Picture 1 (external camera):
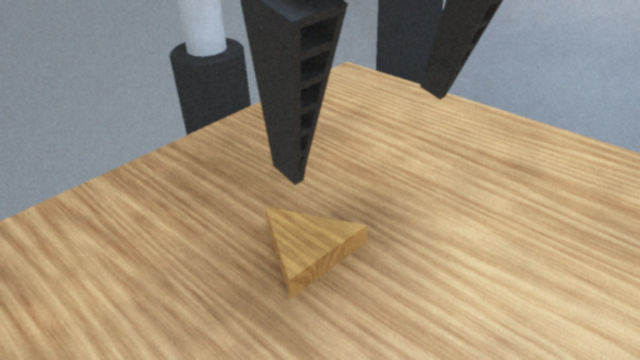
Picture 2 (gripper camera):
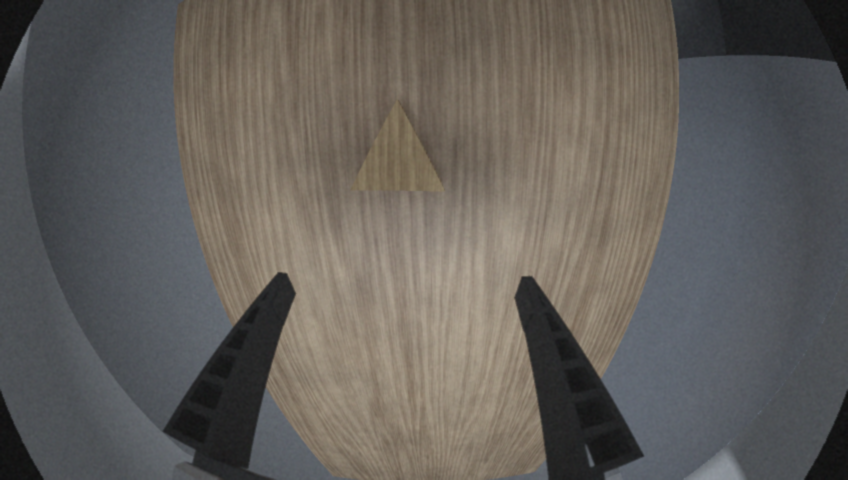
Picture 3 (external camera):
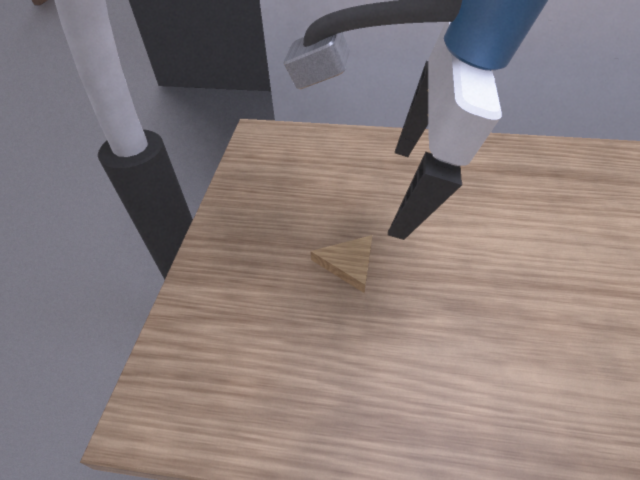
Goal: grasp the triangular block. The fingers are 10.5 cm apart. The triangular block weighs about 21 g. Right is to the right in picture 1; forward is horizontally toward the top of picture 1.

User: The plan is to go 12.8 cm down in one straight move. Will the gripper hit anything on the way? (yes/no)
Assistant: yes
